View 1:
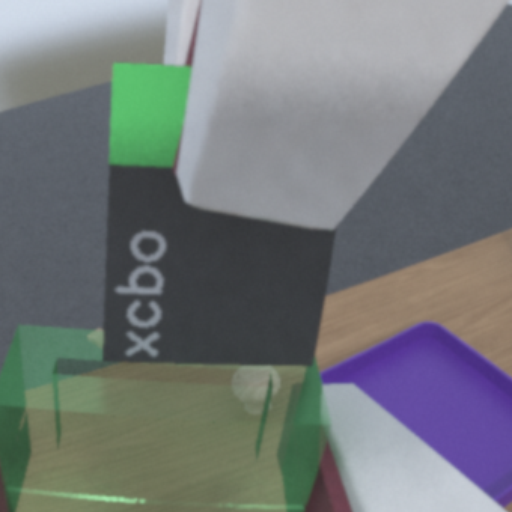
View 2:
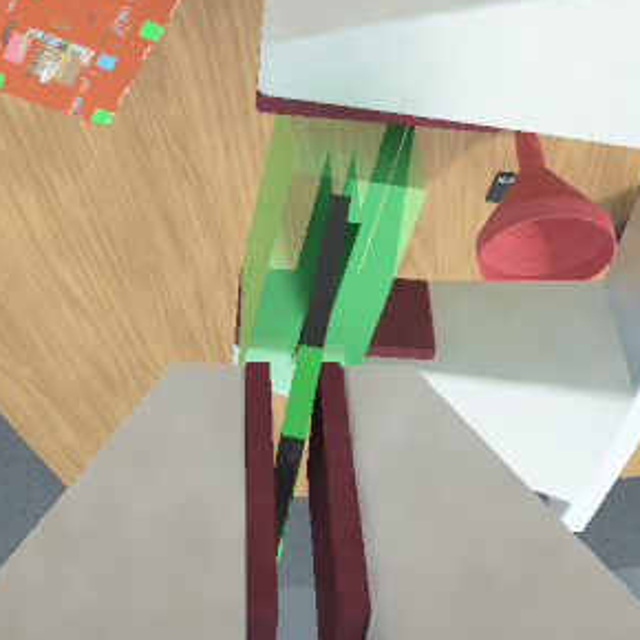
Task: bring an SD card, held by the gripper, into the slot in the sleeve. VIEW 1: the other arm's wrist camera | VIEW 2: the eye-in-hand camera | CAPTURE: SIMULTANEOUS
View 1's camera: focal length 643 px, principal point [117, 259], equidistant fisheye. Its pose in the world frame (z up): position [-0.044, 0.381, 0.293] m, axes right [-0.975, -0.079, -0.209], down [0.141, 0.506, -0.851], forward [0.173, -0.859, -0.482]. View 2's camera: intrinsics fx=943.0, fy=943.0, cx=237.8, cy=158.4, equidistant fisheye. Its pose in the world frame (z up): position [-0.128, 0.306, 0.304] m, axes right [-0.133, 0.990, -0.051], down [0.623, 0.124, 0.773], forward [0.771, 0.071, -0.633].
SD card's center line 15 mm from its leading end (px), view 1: [222, 234]
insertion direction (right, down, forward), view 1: [-0.01, 0.87, 0.50]
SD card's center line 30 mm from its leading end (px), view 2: [281, 496]
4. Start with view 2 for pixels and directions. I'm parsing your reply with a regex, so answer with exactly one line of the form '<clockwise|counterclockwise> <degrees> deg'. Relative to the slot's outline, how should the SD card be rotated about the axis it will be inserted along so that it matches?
clockwise 4.7 deg
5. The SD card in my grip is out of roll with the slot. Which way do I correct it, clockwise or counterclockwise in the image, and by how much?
Clockwise, by 4.7°.
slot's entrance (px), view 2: [323, 299]
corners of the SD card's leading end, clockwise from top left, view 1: [102, 353], [308, 358], [312, 367], [102, 362]
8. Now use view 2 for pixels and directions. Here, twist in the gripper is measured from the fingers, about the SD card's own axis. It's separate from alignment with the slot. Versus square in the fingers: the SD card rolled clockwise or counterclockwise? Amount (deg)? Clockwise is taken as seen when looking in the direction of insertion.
clockwise, 3.3°
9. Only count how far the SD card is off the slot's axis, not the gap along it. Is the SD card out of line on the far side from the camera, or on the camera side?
On the camera side, 5.1 mm.
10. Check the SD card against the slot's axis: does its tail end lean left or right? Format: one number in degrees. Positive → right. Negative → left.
-9.7
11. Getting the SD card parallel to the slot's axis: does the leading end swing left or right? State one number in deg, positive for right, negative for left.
-9.7
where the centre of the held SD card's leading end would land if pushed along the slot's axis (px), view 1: [207, 370]
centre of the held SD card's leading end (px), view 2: [326, 277]
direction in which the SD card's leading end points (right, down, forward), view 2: [0.20, -0.57, 0.80]
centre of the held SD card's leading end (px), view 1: [209, 361]
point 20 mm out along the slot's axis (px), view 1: [173, 212]
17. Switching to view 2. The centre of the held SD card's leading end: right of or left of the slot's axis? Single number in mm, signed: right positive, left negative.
0.5
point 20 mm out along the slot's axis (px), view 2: [329, 439]
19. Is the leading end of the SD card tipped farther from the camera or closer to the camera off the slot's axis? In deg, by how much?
farther, 3.3°
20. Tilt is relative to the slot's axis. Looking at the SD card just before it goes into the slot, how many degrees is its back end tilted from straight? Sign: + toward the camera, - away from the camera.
+3.3°
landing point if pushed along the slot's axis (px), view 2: [325, 268]
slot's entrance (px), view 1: [163, 373]
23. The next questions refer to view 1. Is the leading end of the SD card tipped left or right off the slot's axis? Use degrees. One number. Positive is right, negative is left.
-0.2
